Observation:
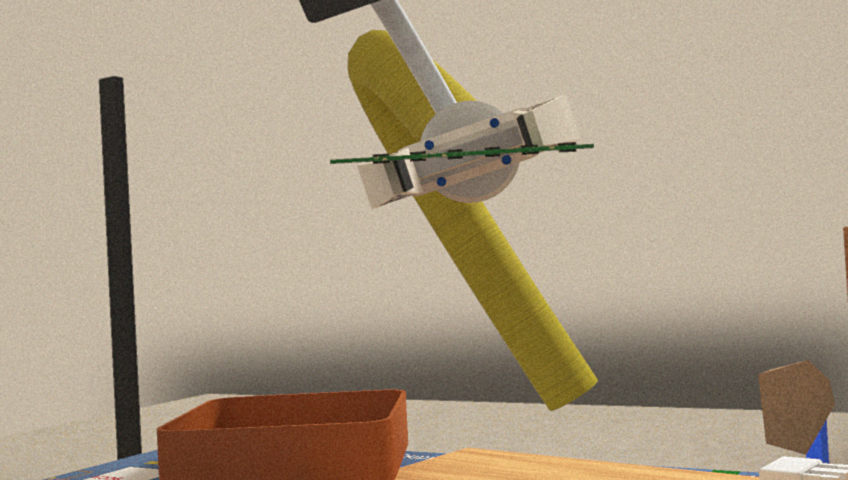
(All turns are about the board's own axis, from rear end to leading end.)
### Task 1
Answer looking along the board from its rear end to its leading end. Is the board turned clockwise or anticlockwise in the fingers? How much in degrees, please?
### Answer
anticlockwise, 15°
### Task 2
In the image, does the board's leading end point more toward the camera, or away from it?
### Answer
toward
